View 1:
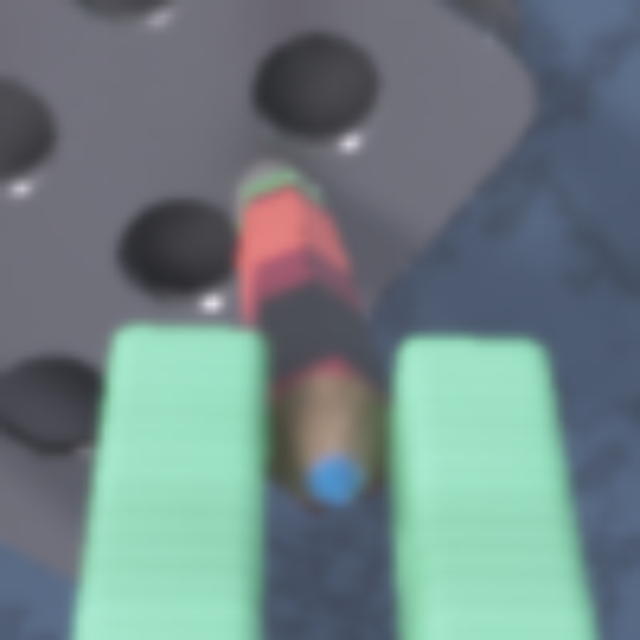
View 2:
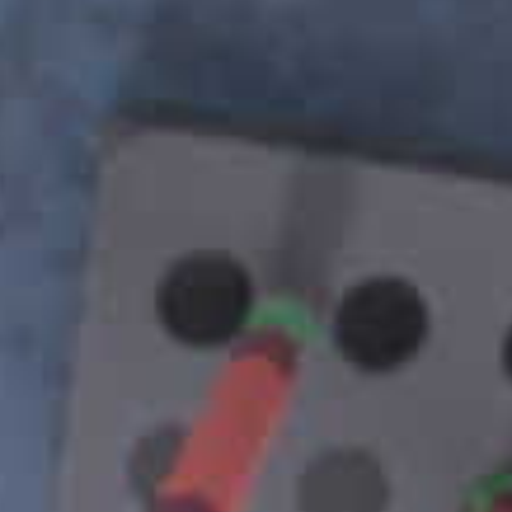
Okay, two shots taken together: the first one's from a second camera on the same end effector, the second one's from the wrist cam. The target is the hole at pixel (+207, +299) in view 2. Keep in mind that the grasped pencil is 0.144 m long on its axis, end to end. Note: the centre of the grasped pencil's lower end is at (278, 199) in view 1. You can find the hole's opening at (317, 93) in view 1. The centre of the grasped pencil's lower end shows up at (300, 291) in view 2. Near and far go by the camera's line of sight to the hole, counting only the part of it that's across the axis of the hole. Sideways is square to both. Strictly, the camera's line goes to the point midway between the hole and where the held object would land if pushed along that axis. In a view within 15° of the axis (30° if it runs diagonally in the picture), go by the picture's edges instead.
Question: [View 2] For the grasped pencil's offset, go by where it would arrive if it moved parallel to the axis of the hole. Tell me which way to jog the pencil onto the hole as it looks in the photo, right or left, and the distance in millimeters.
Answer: Left, 12.9 millimeters

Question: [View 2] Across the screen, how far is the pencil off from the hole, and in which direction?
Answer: 12.9 mm to the right

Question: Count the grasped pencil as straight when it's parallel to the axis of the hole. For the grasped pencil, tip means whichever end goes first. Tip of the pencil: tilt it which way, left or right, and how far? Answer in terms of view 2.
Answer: 21° to the left

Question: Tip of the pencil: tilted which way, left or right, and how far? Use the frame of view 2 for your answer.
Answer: 21° to the right
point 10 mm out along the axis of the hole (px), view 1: (318, 131)
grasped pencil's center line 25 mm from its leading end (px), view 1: (283, 227)
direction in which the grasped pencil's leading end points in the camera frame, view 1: [-0.15, -0.09, 0.98]
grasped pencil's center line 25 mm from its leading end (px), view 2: (266, 361)
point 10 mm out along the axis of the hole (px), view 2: (215, 317)
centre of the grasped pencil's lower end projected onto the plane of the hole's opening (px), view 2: (297, 286)
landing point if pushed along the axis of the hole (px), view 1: (278, 189)

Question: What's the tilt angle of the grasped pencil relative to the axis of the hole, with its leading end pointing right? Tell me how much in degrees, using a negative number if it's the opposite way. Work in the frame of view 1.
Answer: -2

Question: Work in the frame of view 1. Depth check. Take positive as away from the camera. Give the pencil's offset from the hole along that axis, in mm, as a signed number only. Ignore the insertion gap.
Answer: +13.0

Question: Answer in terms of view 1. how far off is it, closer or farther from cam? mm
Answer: farther, 13.0 mm
